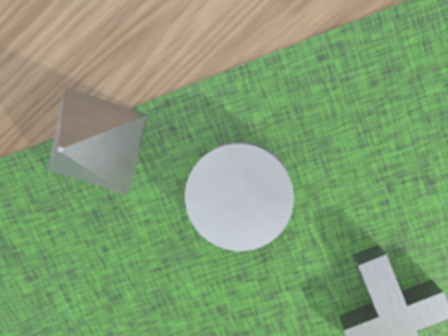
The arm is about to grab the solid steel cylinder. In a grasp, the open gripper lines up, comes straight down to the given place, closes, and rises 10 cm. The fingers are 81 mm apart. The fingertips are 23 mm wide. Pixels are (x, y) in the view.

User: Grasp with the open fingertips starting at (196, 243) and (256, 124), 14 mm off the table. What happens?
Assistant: It's held firmly, and lifts cleanly.
